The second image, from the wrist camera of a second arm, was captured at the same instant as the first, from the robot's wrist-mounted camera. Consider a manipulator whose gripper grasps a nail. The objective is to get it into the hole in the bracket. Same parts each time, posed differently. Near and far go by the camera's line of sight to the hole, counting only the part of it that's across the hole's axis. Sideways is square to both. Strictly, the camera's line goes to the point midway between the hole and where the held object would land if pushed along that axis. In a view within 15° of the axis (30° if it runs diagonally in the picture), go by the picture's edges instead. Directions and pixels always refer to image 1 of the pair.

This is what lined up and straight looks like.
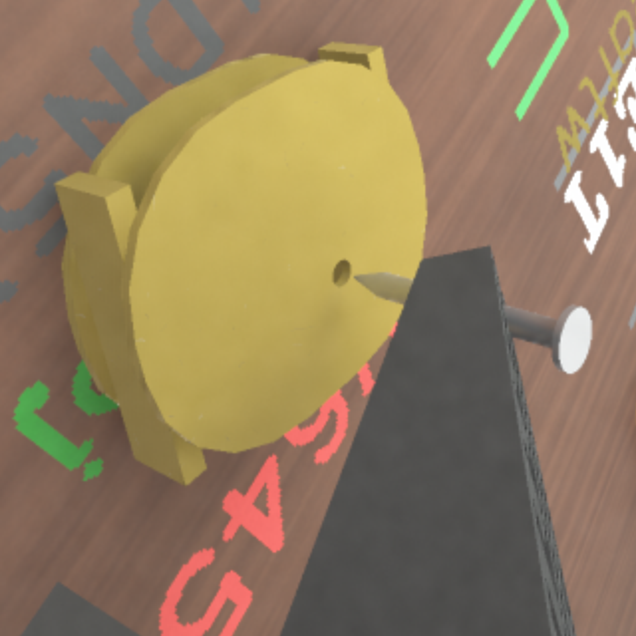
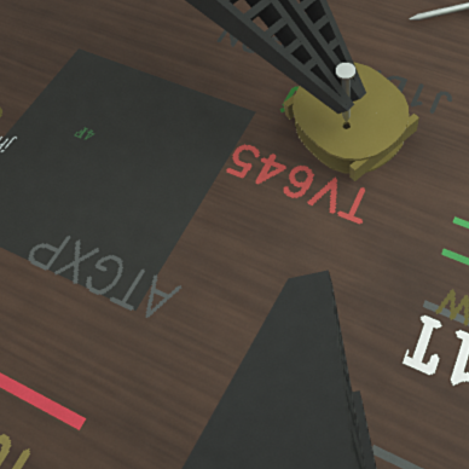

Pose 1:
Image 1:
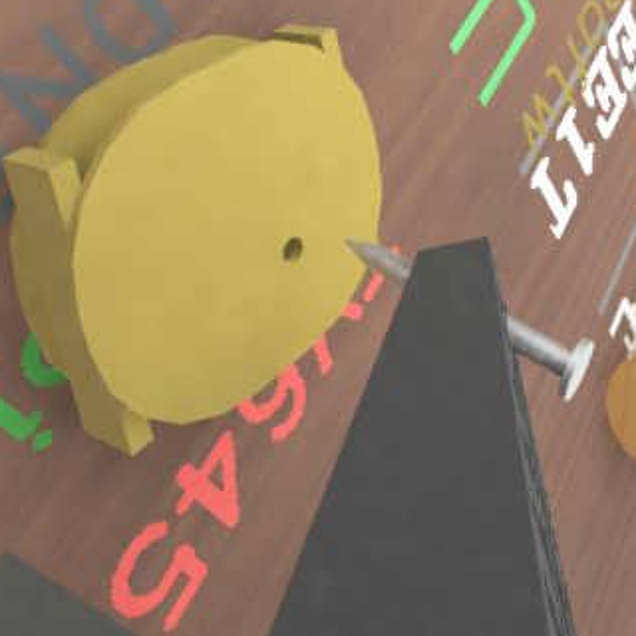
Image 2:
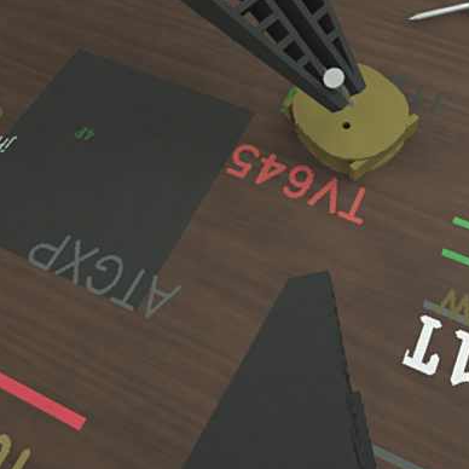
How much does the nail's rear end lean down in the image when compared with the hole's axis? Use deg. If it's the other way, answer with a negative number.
+13
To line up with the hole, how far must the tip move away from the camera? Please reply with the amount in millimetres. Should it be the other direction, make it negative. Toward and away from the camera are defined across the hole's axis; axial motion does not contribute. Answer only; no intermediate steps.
+2.1

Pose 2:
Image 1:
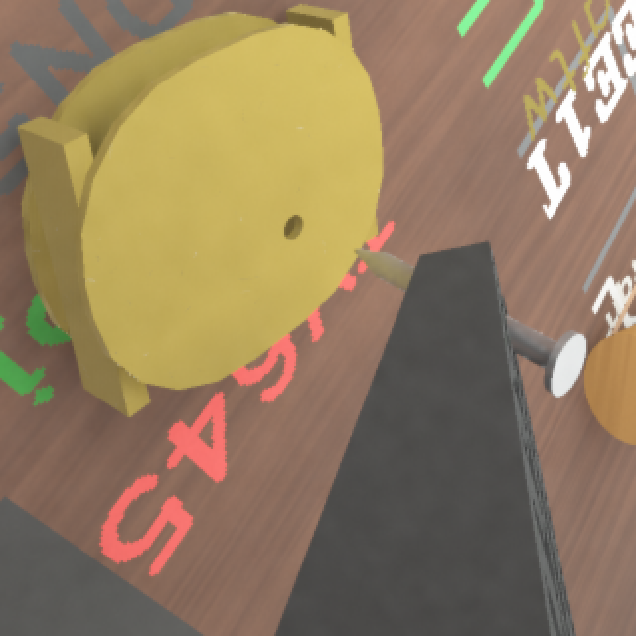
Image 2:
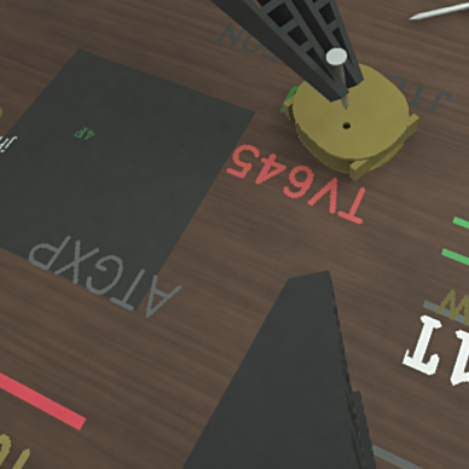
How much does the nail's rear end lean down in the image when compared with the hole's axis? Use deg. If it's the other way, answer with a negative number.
+5
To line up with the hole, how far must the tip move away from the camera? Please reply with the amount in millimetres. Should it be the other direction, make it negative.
-0.1

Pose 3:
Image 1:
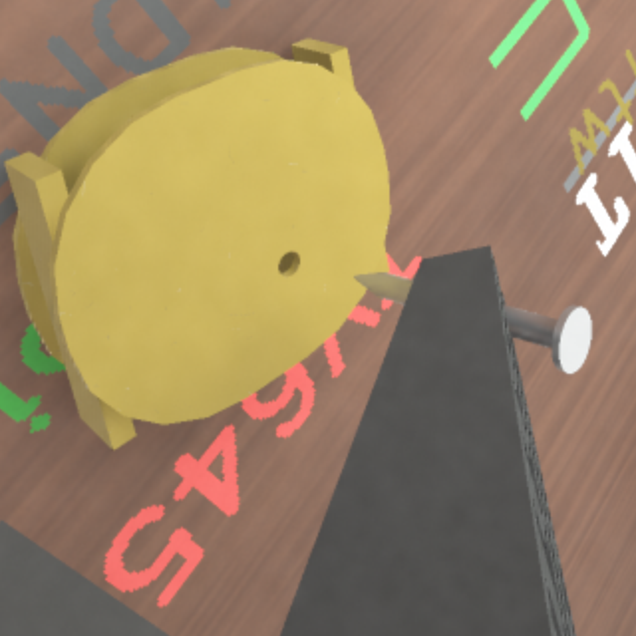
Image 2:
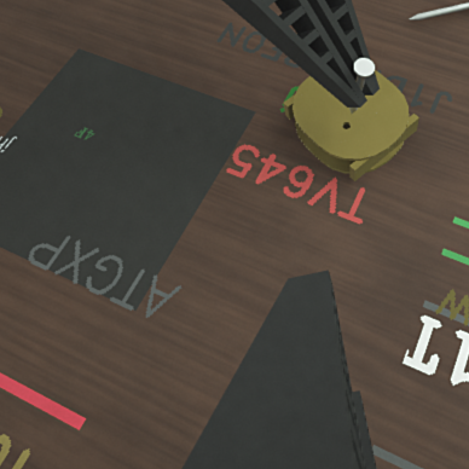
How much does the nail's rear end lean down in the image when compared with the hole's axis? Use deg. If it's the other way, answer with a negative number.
-8
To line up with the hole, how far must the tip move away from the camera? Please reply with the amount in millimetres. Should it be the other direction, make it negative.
-1.5
